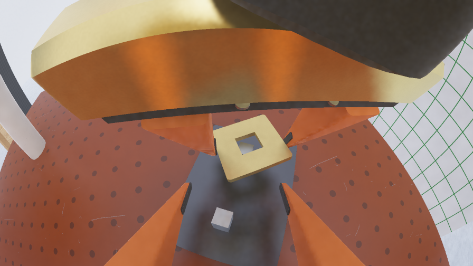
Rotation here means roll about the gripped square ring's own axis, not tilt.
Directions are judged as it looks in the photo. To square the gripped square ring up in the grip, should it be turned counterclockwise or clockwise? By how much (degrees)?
clockwise, 11.3°
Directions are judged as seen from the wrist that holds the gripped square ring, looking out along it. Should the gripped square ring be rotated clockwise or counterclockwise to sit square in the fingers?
clockwise
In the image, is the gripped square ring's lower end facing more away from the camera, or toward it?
away
